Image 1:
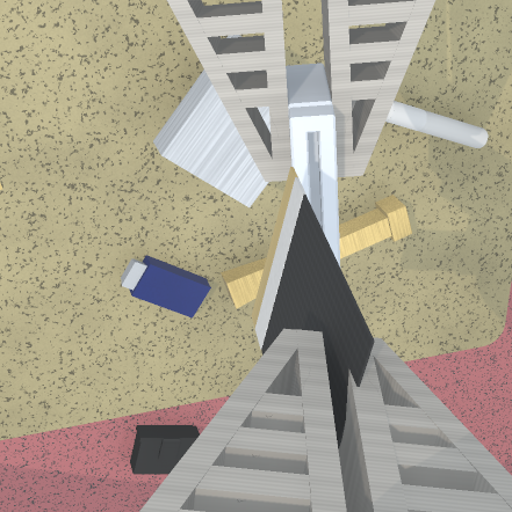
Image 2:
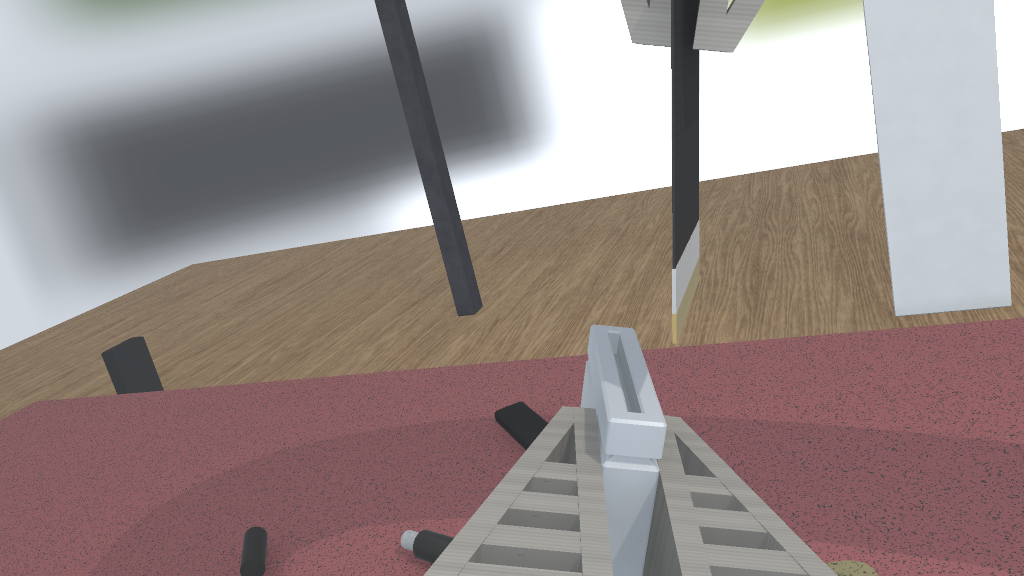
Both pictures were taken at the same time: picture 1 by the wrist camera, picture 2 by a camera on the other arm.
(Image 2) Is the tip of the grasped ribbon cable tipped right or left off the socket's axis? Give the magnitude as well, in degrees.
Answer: right, 9°
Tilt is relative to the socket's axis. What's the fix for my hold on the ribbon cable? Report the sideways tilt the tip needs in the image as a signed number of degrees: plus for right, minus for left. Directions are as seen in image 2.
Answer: -9°
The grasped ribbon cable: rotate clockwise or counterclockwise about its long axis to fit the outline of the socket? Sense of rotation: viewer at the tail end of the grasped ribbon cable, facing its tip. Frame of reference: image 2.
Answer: counterclockwise
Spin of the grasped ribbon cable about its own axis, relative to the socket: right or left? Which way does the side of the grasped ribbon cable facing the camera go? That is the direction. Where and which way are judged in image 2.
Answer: left
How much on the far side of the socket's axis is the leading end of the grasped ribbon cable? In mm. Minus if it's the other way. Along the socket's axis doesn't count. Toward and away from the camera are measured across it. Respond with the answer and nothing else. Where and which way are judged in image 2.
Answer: 2.0
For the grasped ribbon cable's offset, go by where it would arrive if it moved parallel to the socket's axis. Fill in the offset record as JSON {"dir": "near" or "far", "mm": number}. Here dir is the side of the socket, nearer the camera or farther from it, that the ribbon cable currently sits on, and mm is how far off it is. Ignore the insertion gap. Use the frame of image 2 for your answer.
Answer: {"dir": "far", "mm": 2.0}
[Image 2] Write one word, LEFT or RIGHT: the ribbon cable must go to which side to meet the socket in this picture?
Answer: LEFT
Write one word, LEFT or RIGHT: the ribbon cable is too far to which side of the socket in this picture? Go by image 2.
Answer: RIGHT
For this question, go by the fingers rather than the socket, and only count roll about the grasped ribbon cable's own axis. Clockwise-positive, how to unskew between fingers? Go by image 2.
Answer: -6°
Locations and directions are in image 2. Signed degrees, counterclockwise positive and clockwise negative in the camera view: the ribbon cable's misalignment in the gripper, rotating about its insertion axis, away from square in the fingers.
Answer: -6°
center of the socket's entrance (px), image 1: [316, 211]
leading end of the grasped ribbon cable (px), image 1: [271, 244]
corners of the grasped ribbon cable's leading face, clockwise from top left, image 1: [289, 170], [292, 171], [255, 312], [252, 312]
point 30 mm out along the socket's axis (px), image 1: [329, 306]
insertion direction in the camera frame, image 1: [0.05, -0.44, 0.90]
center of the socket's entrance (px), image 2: [623, 366]
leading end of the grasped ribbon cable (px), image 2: [687, 308]
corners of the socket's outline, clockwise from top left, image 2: [608, 331], [619, 332], [642, 412], [628, 410]
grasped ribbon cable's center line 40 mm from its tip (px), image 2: [686, 18]
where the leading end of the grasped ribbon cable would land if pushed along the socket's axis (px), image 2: [677, 370]
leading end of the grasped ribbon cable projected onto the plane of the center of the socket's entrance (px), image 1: [270, 216]
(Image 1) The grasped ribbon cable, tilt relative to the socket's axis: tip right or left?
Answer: left
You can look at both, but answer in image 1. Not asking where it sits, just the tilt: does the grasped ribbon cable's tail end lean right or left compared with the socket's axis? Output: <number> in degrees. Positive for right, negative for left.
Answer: 9
